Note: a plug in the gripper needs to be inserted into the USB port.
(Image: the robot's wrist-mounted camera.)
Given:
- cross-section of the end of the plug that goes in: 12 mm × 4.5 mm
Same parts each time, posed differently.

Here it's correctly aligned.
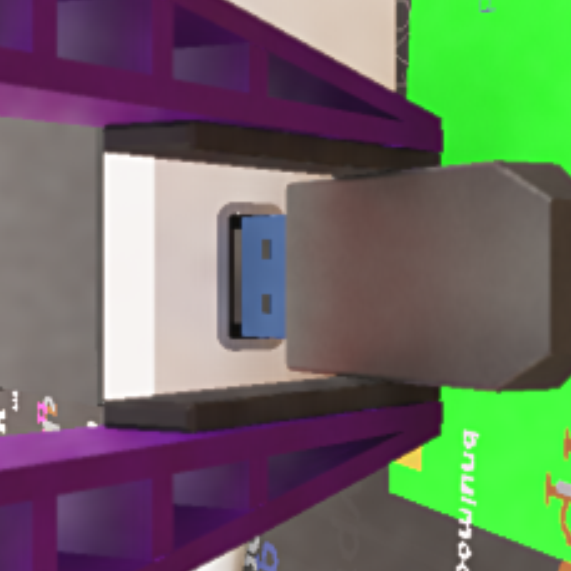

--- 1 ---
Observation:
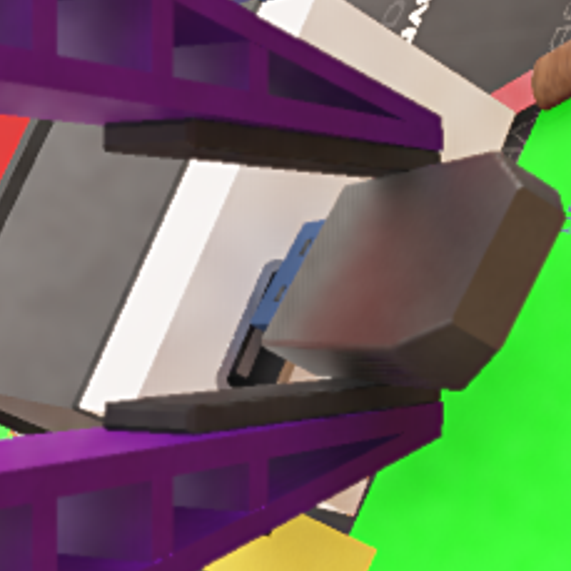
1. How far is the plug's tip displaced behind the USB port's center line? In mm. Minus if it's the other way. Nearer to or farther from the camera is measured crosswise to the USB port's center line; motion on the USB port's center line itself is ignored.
2
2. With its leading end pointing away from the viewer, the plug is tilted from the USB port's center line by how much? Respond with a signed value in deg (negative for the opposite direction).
10
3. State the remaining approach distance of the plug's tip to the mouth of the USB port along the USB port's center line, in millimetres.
1 mm

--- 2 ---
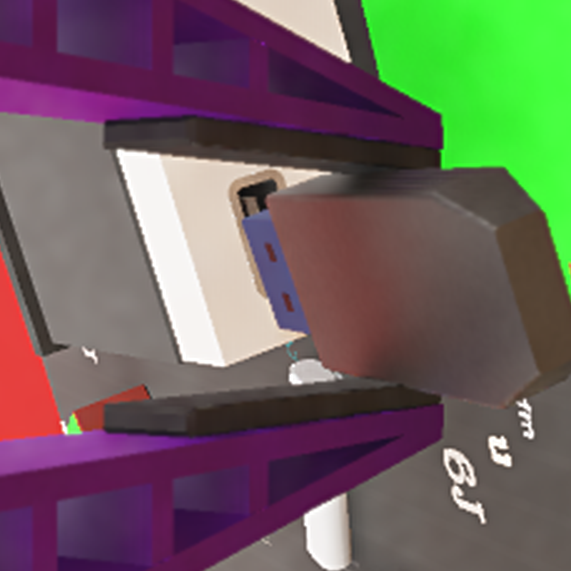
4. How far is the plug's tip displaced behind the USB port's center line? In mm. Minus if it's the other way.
-12
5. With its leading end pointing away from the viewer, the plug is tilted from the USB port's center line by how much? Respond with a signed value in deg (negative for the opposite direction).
3
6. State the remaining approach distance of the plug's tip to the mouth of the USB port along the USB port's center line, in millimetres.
29 mm

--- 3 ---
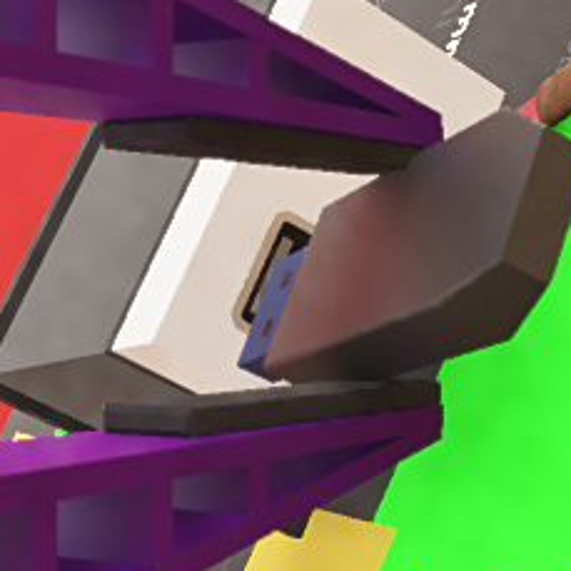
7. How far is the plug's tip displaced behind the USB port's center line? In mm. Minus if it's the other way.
-9
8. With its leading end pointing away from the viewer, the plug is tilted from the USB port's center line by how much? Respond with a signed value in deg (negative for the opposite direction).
0
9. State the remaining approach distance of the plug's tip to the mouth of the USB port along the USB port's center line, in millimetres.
17 mm

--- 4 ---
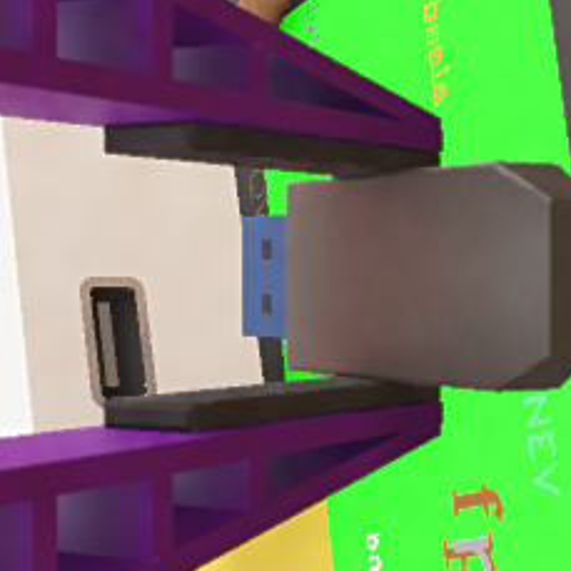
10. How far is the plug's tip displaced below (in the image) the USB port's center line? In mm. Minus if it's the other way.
-1
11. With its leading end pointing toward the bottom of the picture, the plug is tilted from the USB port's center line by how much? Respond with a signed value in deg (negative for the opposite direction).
-17
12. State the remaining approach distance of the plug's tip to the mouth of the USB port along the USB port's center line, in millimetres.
24 mm

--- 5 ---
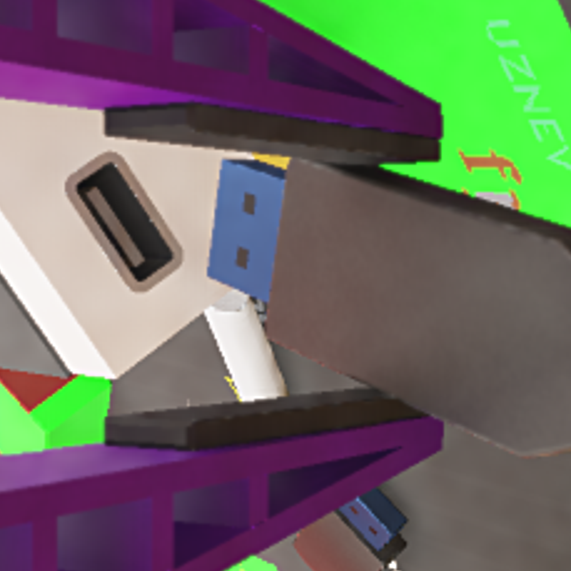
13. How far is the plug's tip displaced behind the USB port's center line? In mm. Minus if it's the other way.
3
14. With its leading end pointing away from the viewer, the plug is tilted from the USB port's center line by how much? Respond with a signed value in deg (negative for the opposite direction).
-9
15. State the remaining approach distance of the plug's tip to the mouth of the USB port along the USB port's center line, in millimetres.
21 mm

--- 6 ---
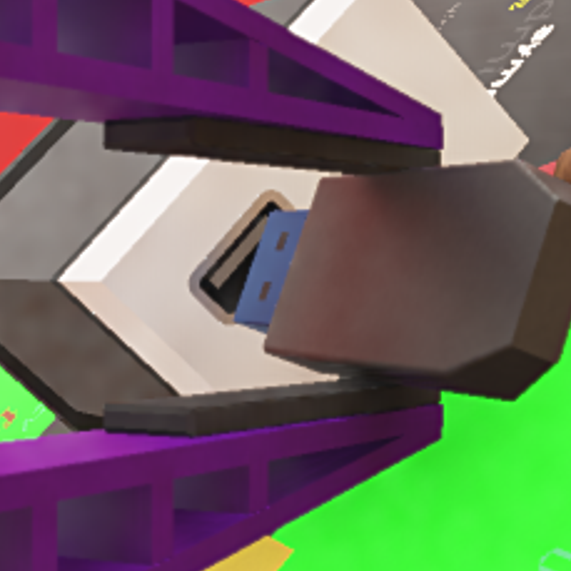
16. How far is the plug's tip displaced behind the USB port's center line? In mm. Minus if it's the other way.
-3
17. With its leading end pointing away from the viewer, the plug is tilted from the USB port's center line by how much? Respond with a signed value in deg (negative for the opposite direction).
2
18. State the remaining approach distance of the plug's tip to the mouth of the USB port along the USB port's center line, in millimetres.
11 mm

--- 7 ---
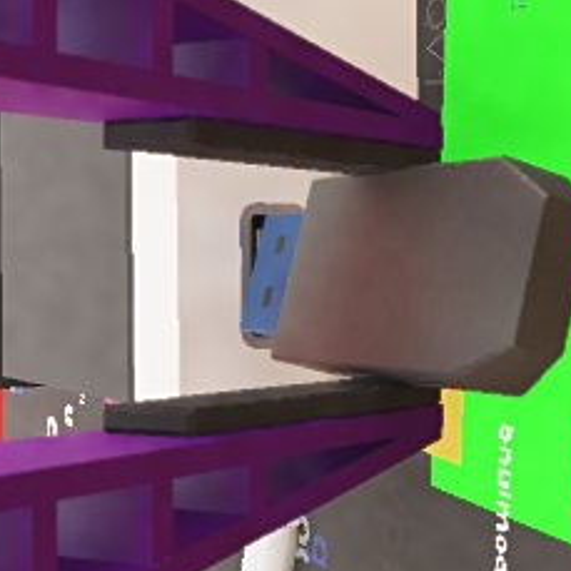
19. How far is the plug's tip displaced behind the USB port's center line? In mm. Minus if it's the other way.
-2
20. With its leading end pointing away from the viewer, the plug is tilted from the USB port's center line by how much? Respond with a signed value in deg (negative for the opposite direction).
0
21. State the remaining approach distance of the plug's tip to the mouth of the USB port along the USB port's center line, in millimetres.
3 mm
